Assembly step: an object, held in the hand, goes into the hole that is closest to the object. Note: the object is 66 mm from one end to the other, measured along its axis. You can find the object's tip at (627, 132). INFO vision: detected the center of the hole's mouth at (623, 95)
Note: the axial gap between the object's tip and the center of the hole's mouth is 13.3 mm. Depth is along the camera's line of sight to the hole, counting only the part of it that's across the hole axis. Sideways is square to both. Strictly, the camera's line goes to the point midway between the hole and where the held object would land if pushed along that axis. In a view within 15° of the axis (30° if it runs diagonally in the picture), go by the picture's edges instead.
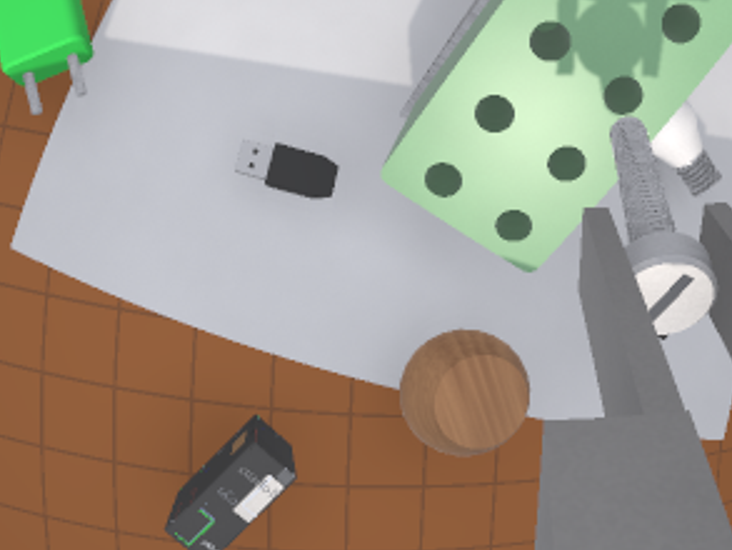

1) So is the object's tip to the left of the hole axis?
yes

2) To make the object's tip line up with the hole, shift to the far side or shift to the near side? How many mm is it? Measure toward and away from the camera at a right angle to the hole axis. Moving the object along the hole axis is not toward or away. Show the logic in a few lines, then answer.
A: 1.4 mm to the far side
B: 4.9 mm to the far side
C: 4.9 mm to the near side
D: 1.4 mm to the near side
Leading end at (627, 132), hole at (623, 95)
Gap along the axis ≈ 13.3 mm
Pushed straight in, it lands at (620, 115)
Its miss has a component of 16.0 px to the far side
Scale that way ≈ 3.27 px/mm
Offset = 16.0 / 3.27 = 4.9 mm
Answer: C

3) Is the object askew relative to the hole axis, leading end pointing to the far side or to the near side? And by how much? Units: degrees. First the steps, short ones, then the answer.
If it were straight, the object would be seen about 24° from end-on
It's seen about 27° from end-on
Its back end leans 27 - 24 = 3° to the far side, so its leading end points to the near side
Answer: near side, 3 degrees

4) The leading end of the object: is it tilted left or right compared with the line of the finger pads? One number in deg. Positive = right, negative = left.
+5
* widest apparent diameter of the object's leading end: 36 px
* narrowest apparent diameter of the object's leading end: 32 px
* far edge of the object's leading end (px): (634, 146)
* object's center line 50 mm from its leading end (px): (654, 245)
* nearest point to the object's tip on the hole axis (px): (631, 111)
